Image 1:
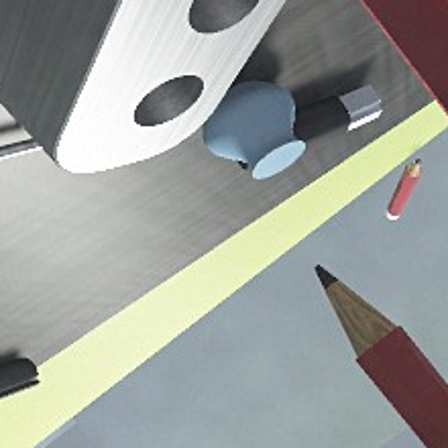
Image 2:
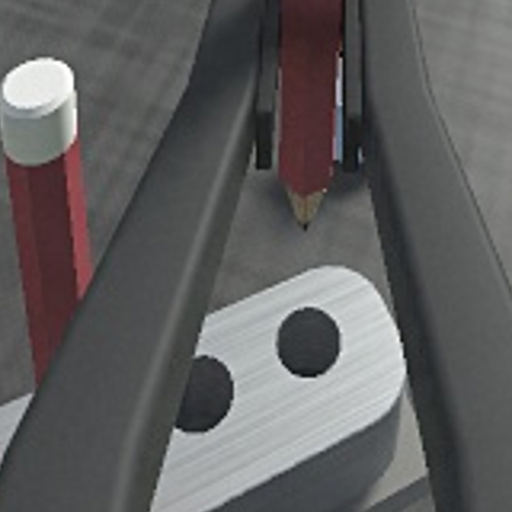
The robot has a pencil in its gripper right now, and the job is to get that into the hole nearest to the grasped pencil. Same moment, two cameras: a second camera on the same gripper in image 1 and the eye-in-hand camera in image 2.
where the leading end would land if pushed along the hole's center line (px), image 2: [299, 355]
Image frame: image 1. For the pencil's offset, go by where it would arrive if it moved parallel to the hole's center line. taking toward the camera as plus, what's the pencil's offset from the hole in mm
+3 mm
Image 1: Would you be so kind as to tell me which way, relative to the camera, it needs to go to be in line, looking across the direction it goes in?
Away from the camera
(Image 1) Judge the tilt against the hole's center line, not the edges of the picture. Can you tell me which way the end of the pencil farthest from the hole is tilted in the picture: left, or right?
Left
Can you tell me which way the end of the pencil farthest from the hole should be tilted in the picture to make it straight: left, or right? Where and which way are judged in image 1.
Right
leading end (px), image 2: [304, 228]
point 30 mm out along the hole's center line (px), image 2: [312, 243]
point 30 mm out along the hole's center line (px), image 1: [285, 236]
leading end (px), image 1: [316, 266]
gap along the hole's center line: 38 mm
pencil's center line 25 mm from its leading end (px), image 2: [307, 142]
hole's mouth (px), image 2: [308, 341]
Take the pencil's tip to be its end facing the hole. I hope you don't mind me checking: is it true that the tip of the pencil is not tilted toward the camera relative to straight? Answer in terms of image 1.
Yes
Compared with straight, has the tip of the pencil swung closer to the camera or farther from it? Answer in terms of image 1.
farther
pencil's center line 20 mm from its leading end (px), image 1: [385, 351]
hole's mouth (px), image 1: [169, 101]
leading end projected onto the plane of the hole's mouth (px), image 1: [167, 92]
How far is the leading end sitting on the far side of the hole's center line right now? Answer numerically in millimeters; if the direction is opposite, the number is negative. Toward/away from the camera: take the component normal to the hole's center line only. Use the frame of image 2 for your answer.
-3
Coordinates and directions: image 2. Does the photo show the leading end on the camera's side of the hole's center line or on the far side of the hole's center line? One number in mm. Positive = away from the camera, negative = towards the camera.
-3
